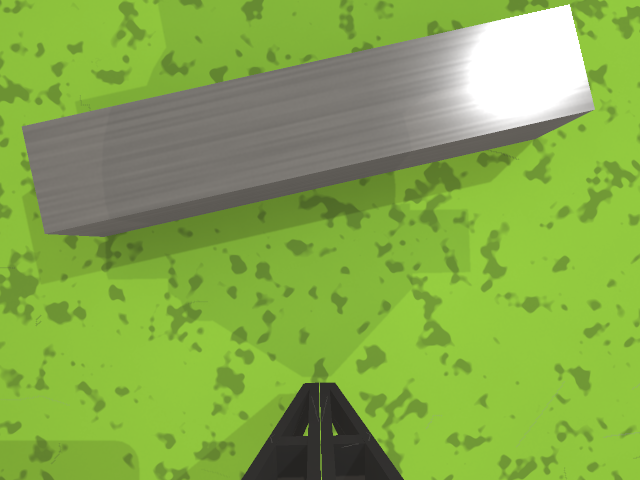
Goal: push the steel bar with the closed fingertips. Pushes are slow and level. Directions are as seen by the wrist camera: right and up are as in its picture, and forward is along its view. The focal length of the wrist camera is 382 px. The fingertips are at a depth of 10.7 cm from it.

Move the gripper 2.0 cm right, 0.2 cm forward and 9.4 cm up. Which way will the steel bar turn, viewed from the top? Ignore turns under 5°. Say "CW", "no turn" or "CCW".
CCW

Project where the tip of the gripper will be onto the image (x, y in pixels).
(387, 66)

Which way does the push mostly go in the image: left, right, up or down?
up

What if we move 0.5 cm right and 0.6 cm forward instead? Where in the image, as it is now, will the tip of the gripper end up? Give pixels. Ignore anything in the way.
(336, 388)

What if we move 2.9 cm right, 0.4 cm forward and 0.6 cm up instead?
(419, 370)
